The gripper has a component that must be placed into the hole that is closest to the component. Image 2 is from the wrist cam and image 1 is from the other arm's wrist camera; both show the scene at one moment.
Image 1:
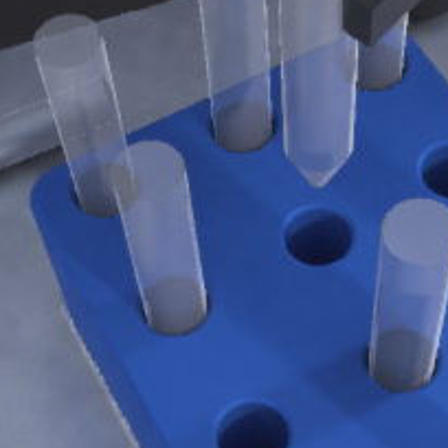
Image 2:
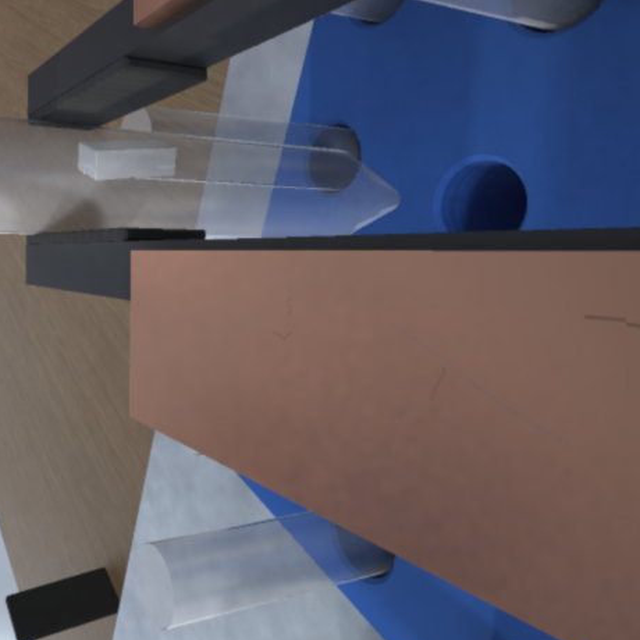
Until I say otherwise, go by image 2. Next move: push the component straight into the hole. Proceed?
Yes. It's lined up and straight, so push it straight in.
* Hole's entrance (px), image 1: (317, 234)
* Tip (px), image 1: (318, 180)
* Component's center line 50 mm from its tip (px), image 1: (319, 46)
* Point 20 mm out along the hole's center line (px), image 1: (318, 193)
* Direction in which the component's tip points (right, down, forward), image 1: [0.06, 0.43, 0.90]
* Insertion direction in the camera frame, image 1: [0.06, 0.43, 0.90]
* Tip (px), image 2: (390, 199)
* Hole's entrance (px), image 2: (477, 204)
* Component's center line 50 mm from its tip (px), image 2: (172, 186)
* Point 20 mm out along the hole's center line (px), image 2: (410, 200)
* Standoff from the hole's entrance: 25.6 mm
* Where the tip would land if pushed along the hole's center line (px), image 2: (477, 204)
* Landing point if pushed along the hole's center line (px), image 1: (317, 234)
